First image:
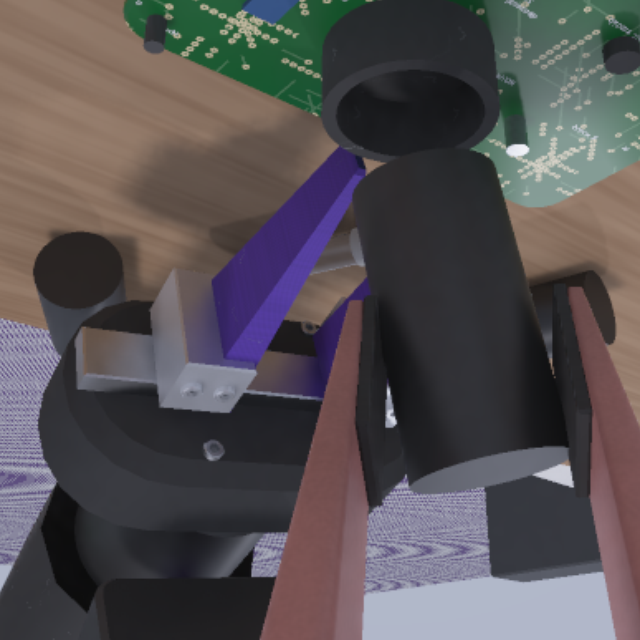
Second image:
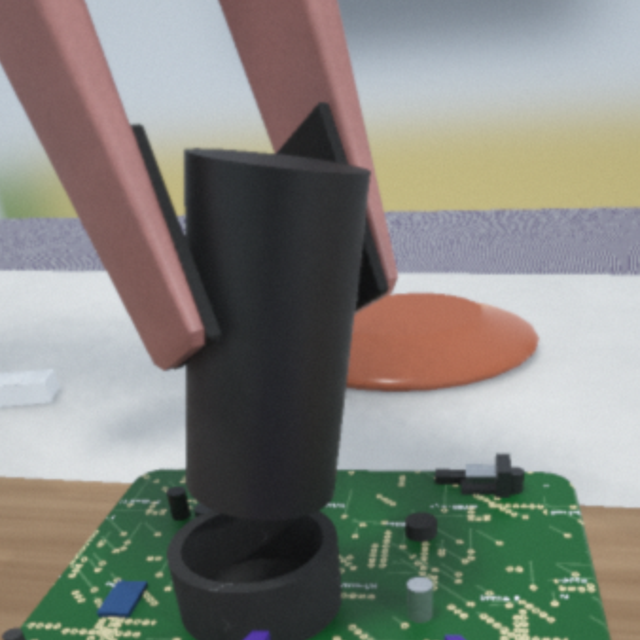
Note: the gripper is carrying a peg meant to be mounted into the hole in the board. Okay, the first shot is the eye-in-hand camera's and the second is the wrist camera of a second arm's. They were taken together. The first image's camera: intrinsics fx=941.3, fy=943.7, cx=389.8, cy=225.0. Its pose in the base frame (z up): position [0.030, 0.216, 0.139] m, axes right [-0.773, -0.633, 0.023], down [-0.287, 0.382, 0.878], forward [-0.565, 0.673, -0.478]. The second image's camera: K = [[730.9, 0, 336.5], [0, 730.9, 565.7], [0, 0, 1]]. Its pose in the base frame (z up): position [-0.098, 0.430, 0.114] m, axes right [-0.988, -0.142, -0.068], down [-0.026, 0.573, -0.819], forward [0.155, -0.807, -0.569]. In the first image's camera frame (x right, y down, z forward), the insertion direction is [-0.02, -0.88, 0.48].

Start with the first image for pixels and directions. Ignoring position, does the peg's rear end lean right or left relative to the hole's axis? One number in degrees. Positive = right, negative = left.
+9.6

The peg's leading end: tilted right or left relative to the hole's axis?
left

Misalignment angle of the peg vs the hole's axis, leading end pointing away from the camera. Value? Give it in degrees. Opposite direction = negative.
-3.4

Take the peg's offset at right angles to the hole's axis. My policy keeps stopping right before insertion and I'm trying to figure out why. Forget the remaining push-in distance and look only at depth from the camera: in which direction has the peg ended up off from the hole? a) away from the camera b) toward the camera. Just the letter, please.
a
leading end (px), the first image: [424, 187]
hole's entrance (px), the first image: [410, 116]
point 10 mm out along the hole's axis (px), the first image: [412, 163]
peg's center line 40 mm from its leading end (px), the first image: [477, 409]
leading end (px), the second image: [261, 484]
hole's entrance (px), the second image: [252, 541]
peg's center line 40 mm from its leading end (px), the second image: [274, 236]
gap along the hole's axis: 12.8 mm
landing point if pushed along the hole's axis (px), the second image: [270, 545]
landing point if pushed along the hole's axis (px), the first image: [421, 126]
